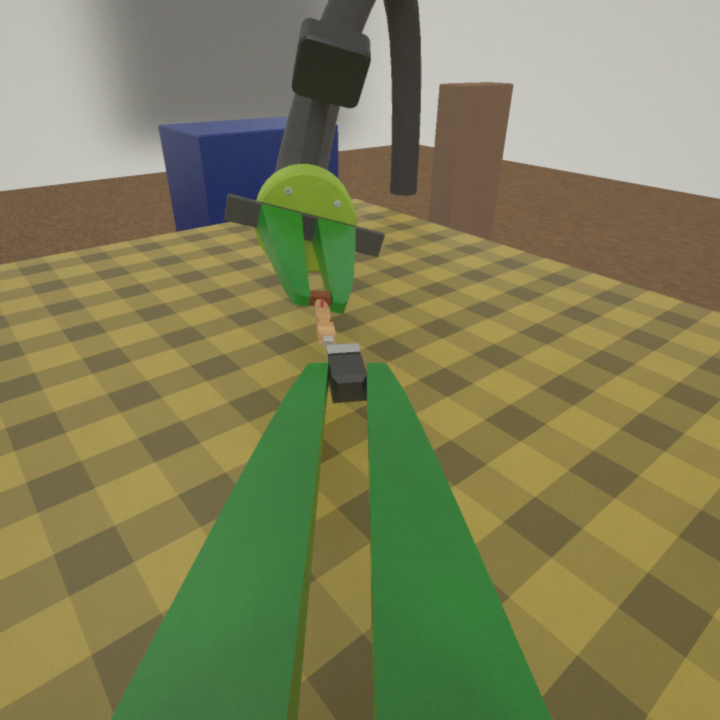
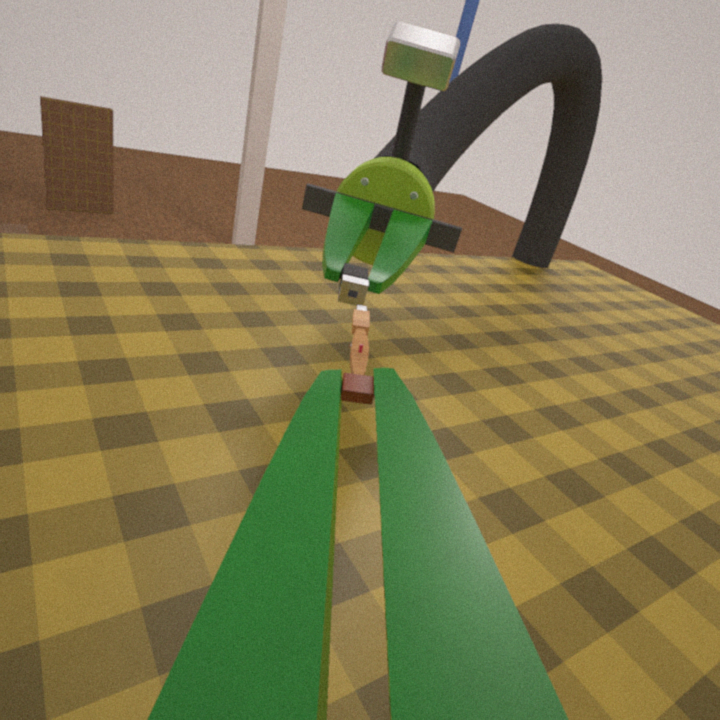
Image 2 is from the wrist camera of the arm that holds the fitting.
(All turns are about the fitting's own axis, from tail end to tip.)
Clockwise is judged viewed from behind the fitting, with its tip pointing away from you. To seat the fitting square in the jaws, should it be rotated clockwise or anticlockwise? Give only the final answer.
Anticlockwise
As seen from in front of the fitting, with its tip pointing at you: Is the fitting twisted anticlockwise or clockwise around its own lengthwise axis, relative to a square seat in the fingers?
Anticlockwise
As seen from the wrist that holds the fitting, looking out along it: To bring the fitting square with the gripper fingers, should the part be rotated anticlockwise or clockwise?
Anticlockwise
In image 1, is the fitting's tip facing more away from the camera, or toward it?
Toward
